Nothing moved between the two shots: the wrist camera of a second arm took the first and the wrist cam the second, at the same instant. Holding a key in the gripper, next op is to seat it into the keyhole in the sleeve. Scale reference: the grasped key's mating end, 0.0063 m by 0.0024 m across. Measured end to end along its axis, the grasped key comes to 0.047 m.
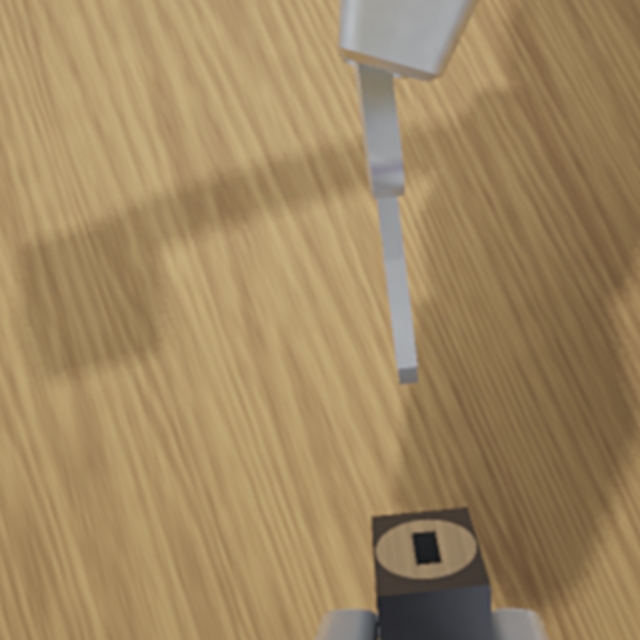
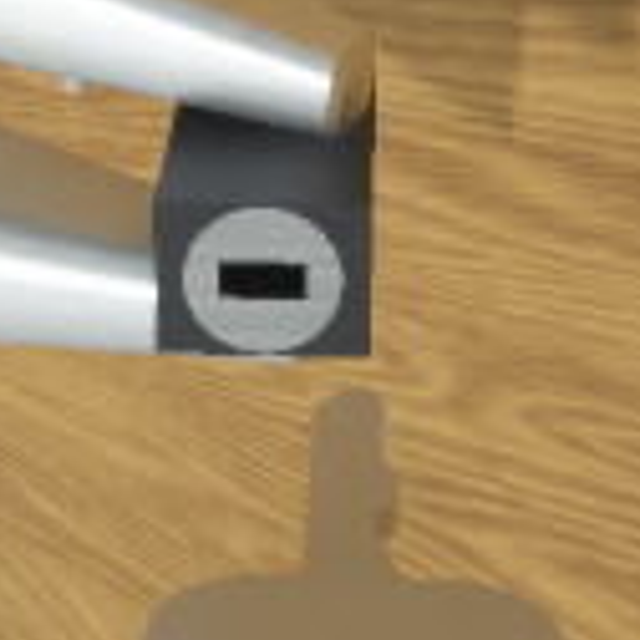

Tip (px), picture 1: (408, 380)
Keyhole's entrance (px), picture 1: (426, 547)
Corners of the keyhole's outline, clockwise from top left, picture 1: (411, 533), (435, 530), (442, 563), (416, 566)
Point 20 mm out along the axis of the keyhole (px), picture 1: (419, 394)
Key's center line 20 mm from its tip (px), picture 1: (389, 226)
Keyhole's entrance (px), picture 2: (262, 280)
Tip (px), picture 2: (361, 403)
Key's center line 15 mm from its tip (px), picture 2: (357, 517)
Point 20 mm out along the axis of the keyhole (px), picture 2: (246, 419)
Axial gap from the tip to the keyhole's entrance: 18.7 mm
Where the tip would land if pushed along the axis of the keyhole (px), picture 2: (363, 274)
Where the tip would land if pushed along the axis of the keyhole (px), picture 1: (414, 514)
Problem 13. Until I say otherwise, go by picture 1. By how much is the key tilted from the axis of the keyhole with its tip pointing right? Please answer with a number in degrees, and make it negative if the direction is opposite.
3.7
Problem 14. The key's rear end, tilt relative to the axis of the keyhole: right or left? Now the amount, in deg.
Left, 3.7 deg
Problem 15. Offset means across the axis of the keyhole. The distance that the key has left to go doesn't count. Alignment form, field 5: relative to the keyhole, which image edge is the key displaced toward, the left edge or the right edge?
Left edge
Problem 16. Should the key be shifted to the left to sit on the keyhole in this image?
No
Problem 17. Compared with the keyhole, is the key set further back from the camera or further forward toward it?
Further back
